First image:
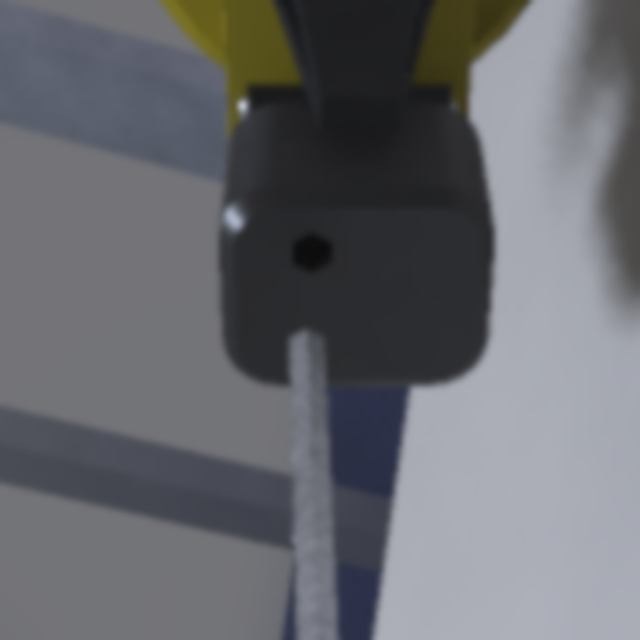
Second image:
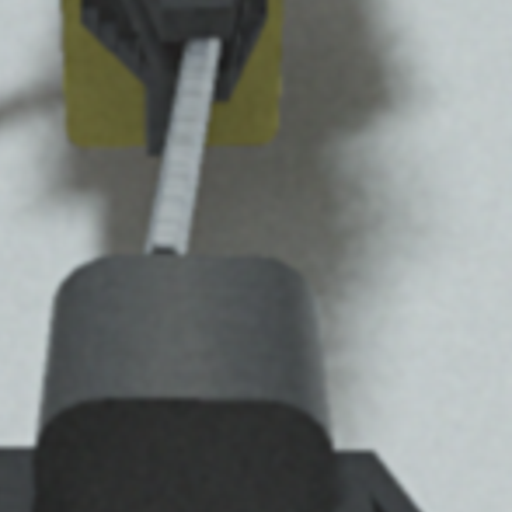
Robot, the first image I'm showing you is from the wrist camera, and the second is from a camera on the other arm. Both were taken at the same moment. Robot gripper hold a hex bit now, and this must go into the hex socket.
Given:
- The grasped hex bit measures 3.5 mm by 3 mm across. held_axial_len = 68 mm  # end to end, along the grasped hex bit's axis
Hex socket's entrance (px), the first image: (312, 253)
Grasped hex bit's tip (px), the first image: (307, 344)
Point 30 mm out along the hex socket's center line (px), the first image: (310, 429)
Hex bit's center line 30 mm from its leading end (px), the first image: (314, 567)
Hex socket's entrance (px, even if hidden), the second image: (127, 341)
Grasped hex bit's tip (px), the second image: (163, 259)
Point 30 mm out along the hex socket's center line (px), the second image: (137, 163)
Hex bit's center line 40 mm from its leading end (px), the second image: (198, 70)
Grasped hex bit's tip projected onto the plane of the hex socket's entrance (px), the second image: (161, 337)
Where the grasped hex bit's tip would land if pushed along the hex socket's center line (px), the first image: (308, 279)
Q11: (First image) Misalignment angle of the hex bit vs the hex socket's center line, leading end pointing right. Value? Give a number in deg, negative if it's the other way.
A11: -1.6
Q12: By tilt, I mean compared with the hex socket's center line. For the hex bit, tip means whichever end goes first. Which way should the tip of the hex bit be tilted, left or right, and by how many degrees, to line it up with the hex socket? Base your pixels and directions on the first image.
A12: Right, 1.6 degrees
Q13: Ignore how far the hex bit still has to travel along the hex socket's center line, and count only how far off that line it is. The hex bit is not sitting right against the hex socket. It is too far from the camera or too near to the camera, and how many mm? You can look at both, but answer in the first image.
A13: Too far from the camera, by 2.8 mm.
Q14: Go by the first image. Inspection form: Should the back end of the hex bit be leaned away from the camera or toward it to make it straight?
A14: The back end should be leaned 4.3° toward the camera.
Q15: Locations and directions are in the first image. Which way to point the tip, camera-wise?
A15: Away from the camera.
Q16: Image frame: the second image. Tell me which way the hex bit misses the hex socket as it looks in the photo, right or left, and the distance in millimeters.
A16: Right, 2.7 millimeters
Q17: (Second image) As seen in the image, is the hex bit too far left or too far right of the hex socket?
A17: Too far right
